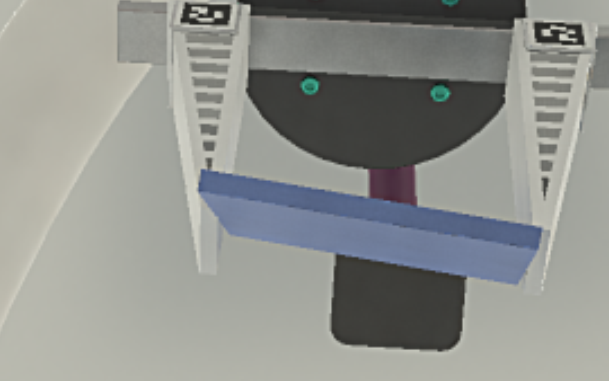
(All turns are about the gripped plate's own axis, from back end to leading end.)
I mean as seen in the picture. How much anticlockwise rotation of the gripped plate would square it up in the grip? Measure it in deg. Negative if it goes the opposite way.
7
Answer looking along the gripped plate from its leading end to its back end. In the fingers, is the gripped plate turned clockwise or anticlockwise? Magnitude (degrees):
7 deg clockwise
